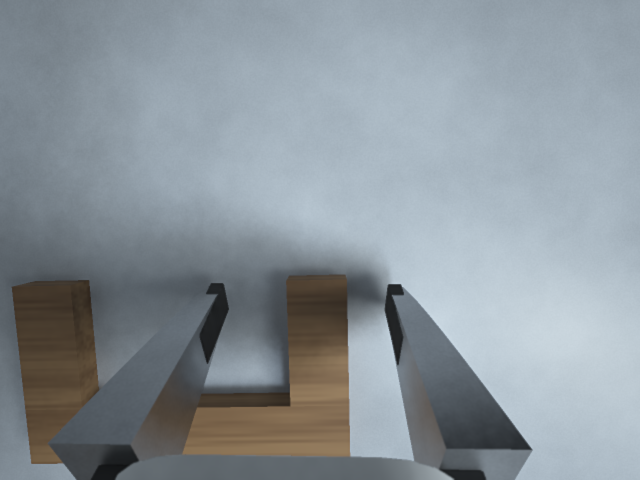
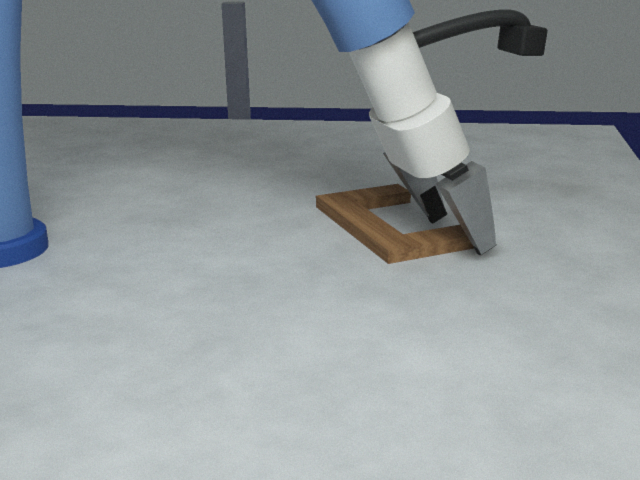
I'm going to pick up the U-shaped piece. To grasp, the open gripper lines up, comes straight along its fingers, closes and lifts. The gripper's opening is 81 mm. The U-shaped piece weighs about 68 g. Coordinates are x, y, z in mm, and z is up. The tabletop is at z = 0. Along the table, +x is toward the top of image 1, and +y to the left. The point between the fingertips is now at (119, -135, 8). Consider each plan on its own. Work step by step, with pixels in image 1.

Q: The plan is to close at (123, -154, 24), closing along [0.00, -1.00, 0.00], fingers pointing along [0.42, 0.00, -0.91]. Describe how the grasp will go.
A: Open fingertips: (258, 298) and (435, 299)
Their height above the table: 24 mm
Way in: clear.
Between the pads: nothing. They close 9 mm short of it.
Answer: The fingers miss it, and close on air.

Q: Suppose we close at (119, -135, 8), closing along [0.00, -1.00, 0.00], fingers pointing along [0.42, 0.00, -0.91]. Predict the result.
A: Open fingertips: (226, 296) and (385, 297)
Their height above the table: 8 mm
Way in: clear.
The fingers overlap it by 9 mm from their tips.
Width at the pads: 30 mm
Once gripped, the pads press on it head-on.
Weight: about 68 g
Center of mass: (190, 390)
The pads can hold that.
Answer: It's held firmly, and lifts cleanly.

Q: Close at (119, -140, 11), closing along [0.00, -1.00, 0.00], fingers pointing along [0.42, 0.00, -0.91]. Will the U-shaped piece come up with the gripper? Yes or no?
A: Open fingertips: (235, 299) and (397, 300)
Their height above the table: 11 mm
Way in: clear.
The fingers overlap it by 6 mm from their tips.
Width at the pads: 29 mm
Once gripped, the pads press on it head-on.
Weight: about 68 g
Center of mass: (190, 390)
The pads can hold that.
Answer: Yes
